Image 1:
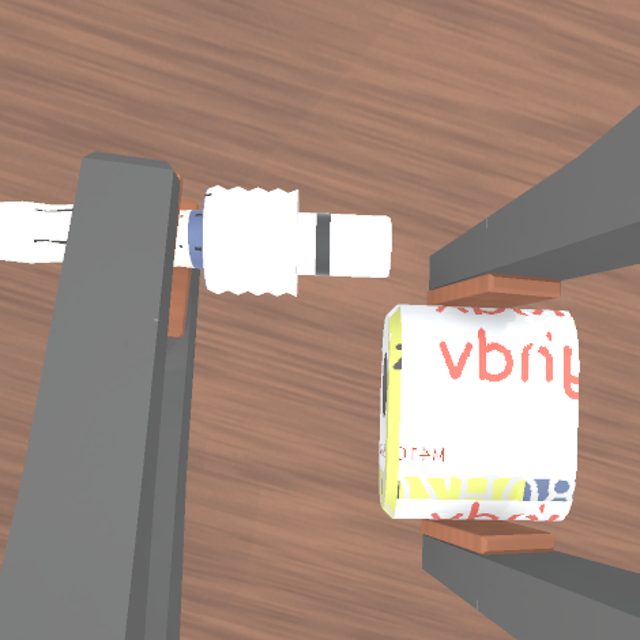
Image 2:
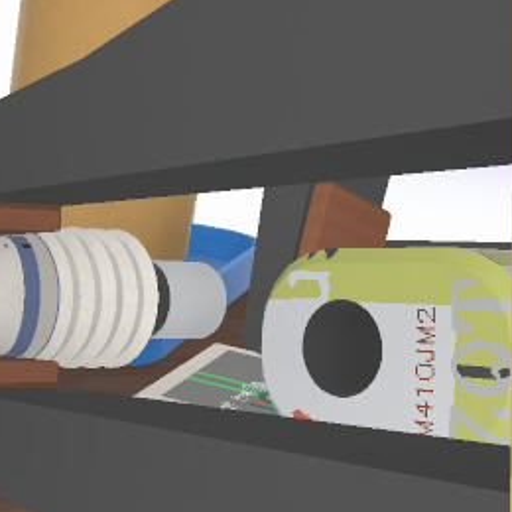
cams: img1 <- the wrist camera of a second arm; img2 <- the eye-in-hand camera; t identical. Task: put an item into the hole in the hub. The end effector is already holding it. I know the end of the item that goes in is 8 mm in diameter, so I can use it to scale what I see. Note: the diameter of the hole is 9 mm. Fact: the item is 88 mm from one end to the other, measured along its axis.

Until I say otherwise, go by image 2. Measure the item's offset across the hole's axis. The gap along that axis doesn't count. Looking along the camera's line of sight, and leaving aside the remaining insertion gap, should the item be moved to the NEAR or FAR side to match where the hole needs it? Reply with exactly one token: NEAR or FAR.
NEAR
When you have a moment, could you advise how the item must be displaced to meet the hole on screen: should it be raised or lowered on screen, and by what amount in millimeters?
Lowered, 4.6 mm
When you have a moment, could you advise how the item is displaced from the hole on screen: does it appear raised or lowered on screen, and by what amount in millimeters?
Raised, 4.6 mm
